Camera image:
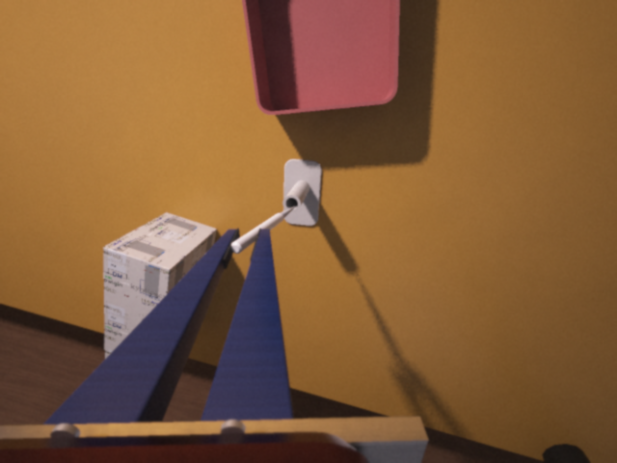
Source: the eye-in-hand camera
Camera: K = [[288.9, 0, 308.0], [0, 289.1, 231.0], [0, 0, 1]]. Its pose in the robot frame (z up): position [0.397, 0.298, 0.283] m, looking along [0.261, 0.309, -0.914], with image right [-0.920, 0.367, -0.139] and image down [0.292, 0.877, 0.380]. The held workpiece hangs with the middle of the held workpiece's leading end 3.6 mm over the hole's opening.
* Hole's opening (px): [291, 203]
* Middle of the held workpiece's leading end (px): [294, 207]
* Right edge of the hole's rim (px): [298, 203]
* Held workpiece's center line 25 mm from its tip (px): [282, 215]
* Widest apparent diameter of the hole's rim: 13 px
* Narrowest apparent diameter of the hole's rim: 12 px
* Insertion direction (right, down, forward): [0.14, -0.38, 0.91]
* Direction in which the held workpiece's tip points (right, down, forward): [0.30, -0.31, 0.90]
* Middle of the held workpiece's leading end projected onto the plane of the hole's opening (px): [295, 205]
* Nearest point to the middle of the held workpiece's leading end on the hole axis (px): [290, 205]
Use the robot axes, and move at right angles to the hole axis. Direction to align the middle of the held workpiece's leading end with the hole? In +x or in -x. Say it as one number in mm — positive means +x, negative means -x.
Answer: 2
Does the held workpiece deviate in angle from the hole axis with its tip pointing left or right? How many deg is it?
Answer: Right, 9 deg
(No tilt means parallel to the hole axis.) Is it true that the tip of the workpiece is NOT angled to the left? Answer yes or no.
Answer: yes
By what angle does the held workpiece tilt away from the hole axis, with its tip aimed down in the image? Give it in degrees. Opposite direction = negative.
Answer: 3
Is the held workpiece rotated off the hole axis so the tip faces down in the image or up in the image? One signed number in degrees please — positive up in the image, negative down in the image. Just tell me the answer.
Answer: -3
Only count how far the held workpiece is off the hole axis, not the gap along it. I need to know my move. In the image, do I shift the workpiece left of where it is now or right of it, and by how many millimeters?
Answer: Left of it, 3 mm
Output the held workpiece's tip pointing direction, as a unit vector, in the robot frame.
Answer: [-0.13, 0.11, -0.99]
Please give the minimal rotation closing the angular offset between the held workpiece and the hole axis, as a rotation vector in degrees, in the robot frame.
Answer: [-6, -7, 0]
